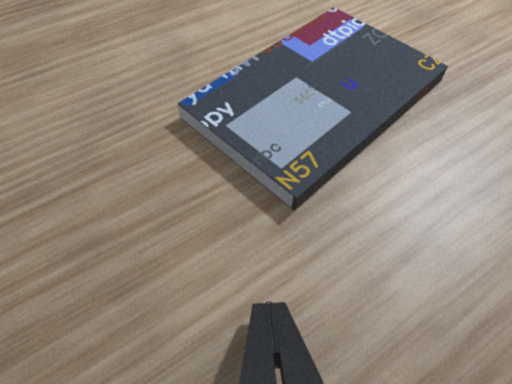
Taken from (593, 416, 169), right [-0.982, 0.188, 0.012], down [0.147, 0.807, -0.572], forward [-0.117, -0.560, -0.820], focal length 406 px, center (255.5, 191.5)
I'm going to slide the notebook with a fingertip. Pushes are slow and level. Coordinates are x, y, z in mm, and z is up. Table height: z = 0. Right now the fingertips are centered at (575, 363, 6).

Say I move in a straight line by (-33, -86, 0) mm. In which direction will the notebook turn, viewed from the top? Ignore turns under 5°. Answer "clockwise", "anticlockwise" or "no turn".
no turn
